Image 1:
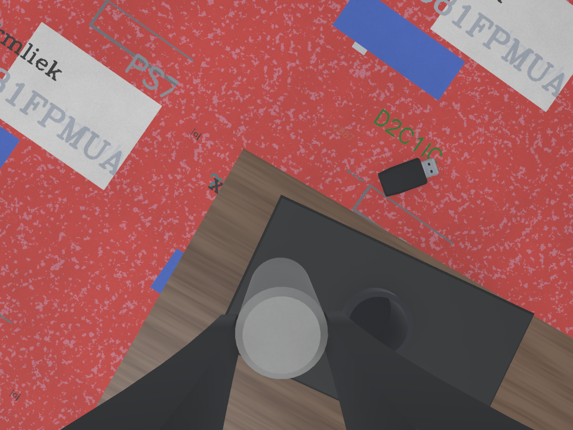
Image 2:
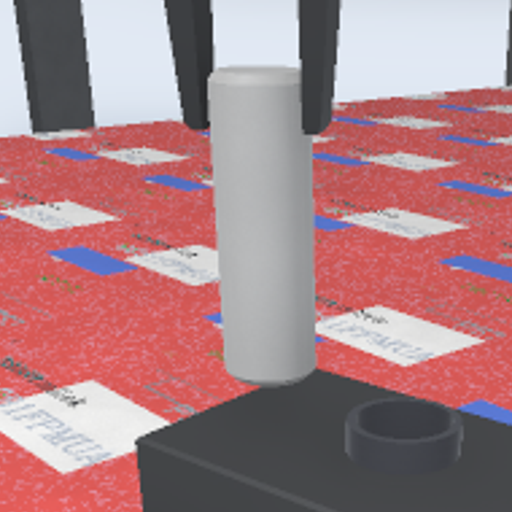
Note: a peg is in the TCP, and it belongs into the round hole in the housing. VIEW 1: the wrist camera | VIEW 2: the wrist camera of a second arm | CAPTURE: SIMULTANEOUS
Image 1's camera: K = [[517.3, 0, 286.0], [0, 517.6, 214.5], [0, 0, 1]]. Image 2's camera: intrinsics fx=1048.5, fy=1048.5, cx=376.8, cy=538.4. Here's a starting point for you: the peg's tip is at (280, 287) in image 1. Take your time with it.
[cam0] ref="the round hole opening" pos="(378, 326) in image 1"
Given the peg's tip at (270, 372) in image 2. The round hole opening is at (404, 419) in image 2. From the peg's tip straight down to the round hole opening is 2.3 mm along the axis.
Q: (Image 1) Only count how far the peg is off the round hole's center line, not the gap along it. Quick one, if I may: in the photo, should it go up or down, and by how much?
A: Down, 15.7 mm

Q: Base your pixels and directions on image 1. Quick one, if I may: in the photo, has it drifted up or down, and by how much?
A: Up, 15.7 mm
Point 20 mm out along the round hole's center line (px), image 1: (389, 340)
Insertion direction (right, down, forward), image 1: [-0.02, -0.03, 1.00]
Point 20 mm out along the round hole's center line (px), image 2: (406, 336)
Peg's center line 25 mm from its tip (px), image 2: (266, 274)
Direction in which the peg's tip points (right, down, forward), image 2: [-0.01, 0.87, 0.49]
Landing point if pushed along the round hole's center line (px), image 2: (271, 381)
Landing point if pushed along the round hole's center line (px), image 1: (280, 286)
